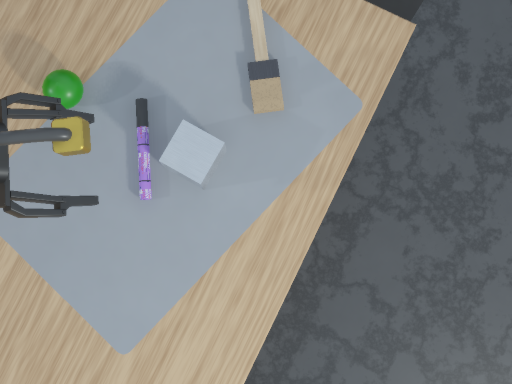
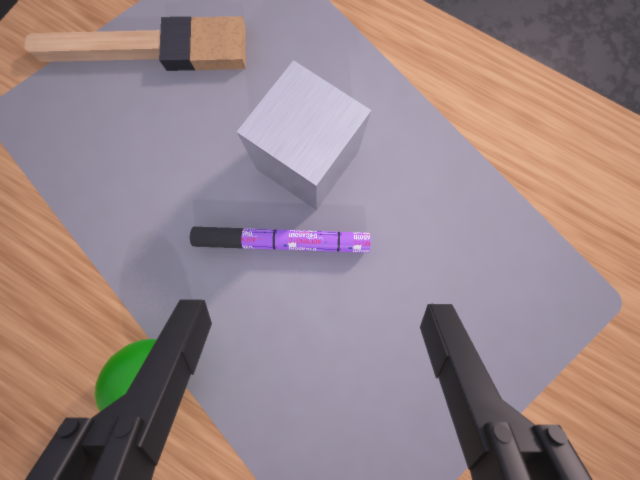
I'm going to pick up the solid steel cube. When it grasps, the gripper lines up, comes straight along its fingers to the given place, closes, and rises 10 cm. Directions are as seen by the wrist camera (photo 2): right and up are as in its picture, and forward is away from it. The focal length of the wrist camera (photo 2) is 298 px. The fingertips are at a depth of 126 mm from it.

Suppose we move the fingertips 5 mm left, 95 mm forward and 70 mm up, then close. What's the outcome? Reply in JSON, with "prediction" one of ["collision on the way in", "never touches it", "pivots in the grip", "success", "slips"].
{"prediction": "slips"}

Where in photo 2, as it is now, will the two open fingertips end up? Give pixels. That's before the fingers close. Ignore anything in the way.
[250, 187] and [372, 189]

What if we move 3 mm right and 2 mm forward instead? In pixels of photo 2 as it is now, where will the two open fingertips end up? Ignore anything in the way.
[217, 310] and [428, 314]

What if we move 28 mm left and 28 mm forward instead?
[175, 299] and [351, 302]
